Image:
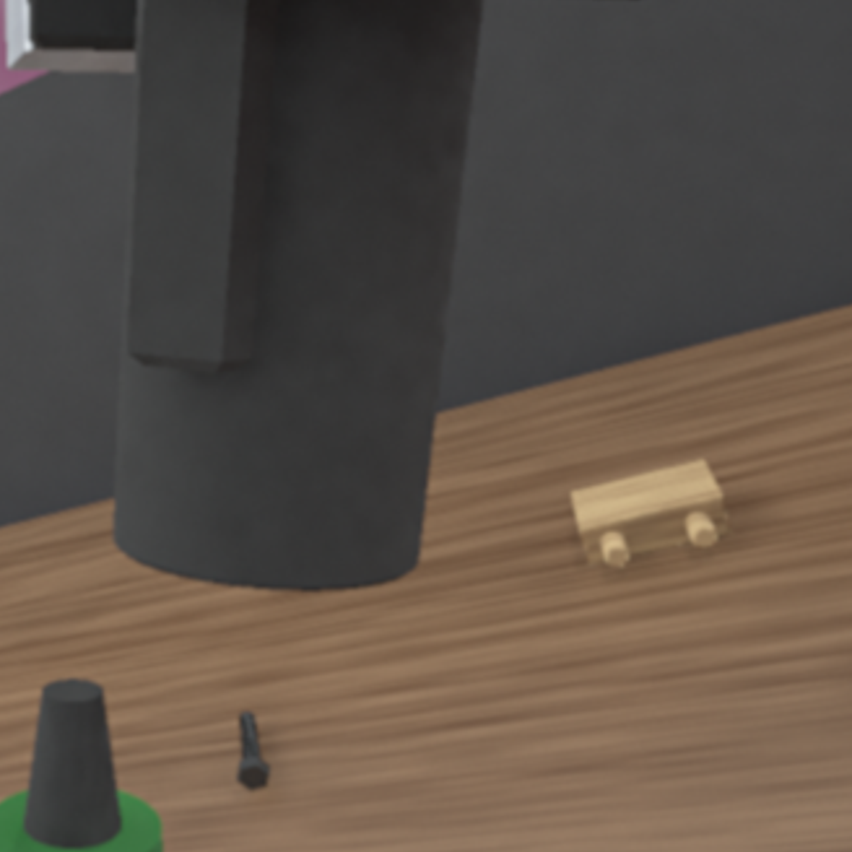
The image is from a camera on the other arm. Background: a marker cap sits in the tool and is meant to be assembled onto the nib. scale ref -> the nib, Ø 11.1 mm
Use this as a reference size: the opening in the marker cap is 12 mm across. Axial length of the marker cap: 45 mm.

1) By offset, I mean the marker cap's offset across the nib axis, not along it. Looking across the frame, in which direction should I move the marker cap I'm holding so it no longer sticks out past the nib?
To the left.
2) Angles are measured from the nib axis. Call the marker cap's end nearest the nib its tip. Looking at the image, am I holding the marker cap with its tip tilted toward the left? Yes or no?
Yes
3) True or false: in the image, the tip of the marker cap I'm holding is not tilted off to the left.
False
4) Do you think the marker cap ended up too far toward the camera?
Yes
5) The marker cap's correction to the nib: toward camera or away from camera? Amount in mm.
Away from camera, 5.6 mm.
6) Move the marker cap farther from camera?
Yes
